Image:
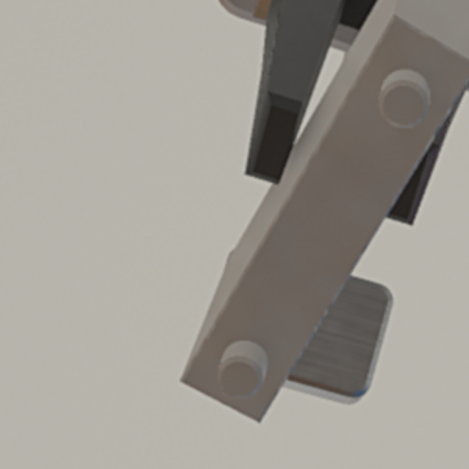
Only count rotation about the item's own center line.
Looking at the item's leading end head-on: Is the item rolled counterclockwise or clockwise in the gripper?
clockwise
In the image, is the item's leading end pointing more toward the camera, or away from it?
toward
